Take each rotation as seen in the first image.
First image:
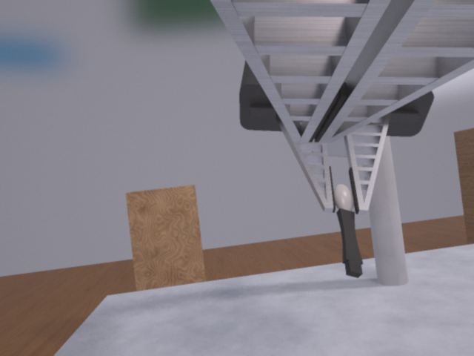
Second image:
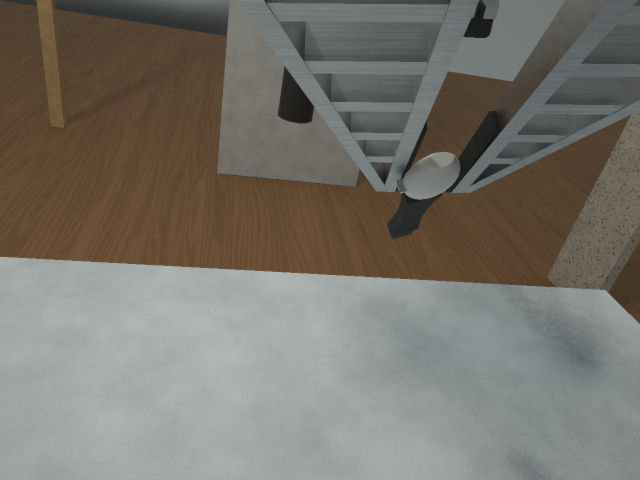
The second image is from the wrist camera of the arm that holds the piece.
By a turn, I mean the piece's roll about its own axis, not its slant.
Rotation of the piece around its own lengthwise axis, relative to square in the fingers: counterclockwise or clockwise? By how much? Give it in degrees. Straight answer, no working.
Clockwise, 17°
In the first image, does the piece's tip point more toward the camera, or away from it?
Toward
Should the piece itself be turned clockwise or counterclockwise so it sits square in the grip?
Counterclockwise
